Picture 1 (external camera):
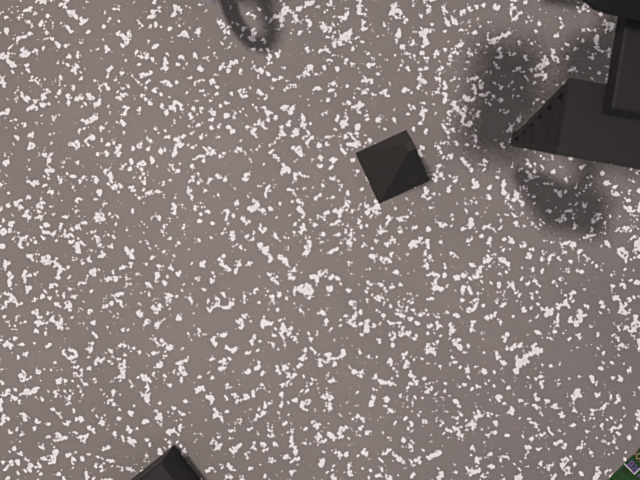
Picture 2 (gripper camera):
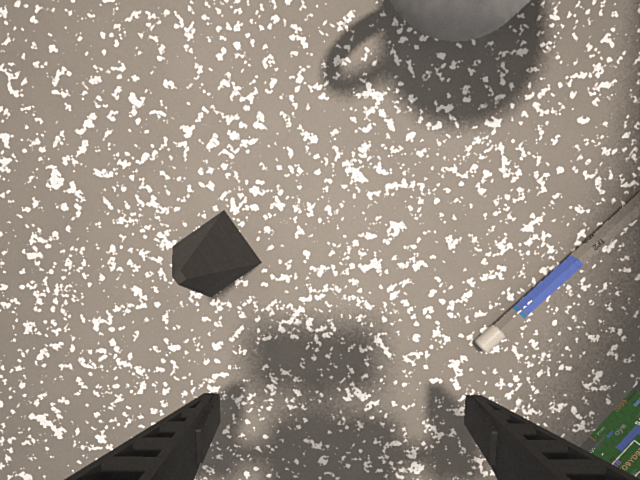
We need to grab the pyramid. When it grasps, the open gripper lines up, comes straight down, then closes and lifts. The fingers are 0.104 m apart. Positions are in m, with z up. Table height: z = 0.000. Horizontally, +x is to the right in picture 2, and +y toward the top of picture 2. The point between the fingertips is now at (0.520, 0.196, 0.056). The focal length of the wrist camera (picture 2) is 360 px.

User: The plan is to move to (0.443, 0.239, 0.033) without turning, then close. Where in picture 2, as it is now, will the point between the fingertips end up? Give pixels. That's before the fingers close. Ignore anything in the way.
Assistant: (178, 294)

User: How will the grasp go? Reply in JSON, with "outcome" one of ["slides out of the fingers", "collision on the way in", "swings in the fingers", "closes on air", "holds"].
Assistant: {"outcome": "slides out of the fingers"}

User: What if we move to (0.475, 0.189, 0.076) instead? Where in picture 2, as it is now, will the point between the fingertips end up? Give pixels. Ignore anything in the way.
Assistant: (224, 458)

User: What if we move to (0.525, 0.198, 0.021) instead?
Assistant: (347, 365)

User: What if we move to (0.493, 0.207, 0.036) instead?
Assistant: (282, 361)

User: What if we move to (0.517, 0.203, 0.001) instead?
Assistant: (331, 339)

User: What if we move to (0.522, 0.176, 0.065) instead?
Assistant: (346, 466)

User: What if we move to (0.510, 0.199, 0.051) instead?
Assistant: (317, 395)

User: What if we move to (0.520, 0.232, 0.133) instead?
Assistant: (366, 471)
